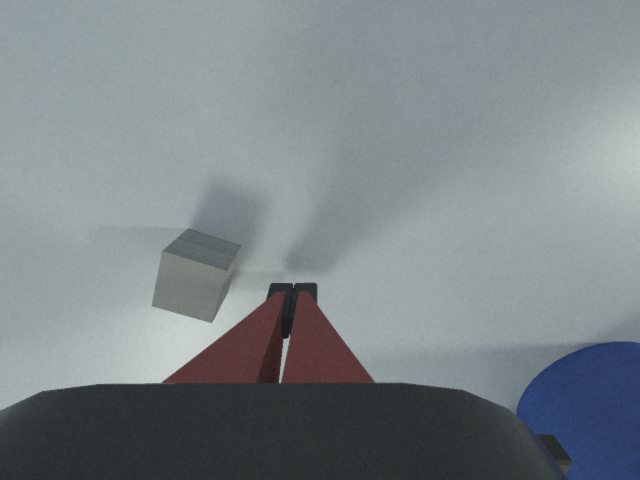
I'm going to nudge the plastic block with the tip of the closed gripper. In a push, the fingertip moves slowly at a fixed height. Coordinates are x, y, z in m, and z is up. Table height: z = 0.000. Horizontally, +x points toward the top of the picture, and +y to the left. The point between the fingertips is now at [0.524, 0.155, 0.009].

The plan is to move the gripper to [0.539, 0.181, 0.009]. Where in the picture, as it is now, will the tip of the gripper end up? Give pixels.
[226, 257]

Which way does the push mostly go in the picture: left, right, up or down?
left

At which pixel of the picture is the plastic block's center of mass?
[199, 273]

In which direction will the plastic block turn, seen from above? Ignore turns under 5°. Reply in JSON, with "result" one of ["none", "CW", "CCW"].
{"result": "CCW"}

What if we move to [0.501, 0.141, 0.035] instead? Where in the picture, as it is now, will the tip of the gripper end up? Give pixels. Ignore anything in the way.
[330, 386]
